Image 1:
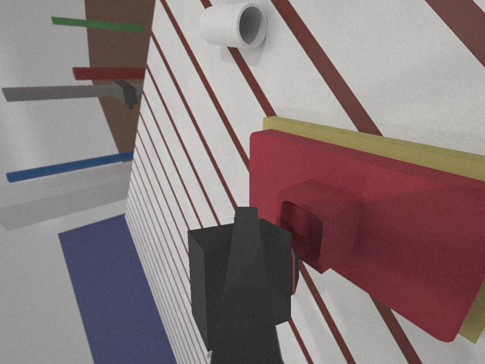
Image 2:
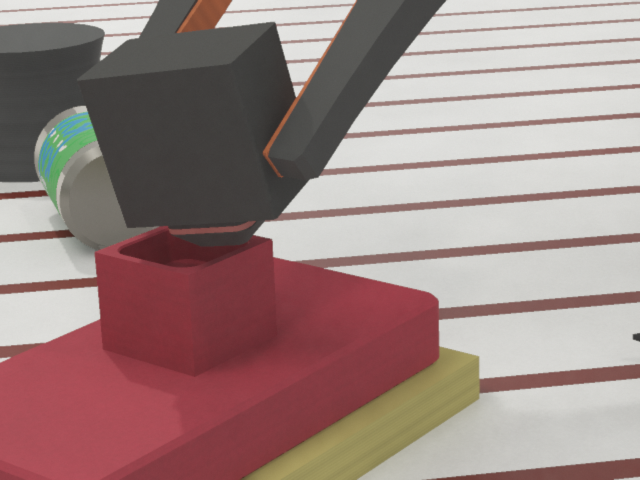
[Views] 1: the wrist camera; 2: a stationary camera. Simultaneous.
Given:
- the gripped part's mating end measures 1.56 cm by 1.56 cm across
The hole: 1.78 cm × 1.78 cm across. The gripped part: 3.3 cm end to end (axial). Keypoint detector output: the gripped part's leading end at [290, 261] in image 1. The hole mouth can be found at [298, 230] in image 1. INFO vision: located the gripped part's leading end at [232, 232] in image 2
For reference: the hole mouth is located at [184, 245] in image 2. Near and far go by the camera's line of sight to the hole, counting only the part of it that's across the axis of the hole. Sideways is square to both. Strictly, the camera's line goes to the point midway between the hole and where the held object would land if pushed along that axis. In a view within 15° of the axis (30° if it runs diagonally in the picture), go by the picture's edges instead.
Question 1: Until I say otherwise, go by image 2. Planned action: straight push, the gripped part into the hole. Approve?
No. Swing the gripped part's back end 12.8° right and 5.3° farther from the camera, pivoting on its tip. Twist it 14.2° clockwise, as seen from its back end. Move the gripped part 8.3 mm left and 6.3 mm farther from the camera. Then guide it straight in.
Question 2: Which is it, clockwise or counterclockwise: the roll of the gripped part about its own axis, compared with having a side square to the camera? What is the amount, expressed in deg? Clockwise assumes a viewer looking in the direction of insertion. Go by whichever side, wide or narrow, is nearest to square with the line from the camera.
32.5° clockwise
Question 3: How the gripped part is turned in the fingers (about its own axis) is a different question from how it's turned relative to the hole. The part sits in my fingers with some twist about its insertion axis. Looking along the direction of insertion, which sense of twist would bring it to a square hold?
Clockwise
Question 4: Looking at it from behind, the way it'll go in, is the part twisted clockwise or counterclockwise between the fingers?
counterclockwise
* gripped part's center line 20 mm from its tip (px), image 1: [237, 275]
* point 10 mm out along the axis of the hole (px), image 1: [277, 242]
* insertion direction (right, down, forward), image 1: [0.79, -0.24, 0.56]
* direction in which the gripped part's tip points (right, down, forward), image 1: [0.90, -0.08, 0.43]
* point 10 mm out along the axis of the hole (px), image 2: [180, 189]
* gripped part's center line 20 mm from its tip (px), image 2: [198, 124]
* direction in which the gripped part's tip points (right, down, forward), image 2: [0.25, 0.88, 0.41]
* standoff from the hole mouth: 3.9 mm
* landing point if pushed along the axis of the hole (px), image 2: [233, 254]
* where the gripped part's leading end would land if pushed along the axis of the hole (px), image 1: [298, 256]
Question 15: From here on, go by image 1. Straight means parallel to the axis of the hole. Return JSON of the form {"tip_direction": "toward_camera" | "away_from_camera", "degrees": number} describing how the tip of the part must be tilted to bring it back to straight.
{"tip_direction": "away_from_camera", "degrees": 3.4}
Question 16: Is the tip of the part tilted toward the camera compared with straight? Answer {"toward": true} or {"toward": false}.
{"toward": true}
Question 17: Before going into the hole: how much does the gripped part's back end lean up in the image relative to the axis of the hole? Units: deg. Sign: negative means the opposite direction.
13.4
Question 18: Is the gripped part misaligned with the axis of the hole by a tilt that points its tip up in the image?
no
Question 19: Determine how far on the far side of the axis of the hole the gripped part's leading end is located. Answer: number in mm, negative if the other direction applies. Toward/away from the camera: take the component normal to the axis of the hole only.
7.5
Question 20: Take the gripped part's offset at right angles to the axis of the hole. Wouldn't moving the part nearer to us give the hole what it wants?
Yes
